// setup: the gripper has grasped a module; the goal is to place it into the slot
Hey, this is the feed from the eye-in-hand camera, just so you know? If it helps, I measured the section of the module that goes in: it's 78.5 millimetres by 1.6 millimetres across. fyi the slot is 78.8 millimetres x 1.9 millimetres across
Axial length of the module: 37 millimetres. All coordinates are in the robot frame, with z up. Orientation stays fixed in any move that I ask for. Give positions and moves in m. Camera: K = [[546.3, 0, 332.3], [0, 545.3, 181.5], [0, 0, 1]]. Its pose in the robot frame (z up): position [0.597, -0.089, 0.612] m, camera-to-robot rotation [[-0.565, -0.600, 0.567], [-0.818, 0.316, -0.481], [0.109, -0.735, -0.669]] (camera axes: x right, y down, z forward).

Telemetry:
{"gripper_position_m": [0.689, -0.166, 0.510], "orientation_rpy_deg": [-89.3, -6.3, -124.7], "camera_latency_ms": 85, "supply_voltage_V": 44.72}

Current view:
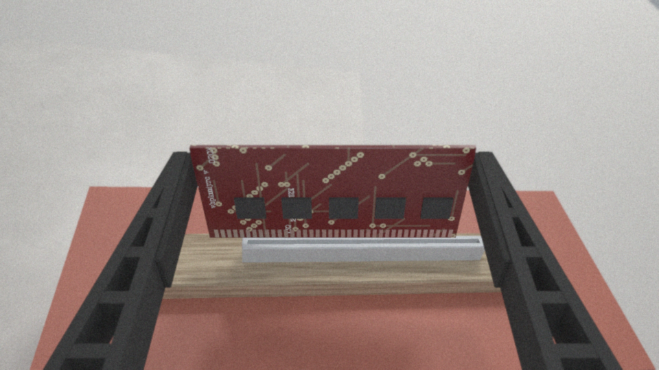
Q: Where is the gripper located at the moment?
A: [0.689, -0.166, 0.510]
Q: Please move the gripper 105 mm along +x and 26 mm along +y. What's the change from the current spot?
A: [0.105, 0.026, 0.000]
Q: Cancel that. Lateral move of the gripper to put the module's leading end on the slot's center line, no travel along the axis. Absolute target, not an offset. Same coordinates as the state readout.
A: [0.685, -0.178, 0.510]
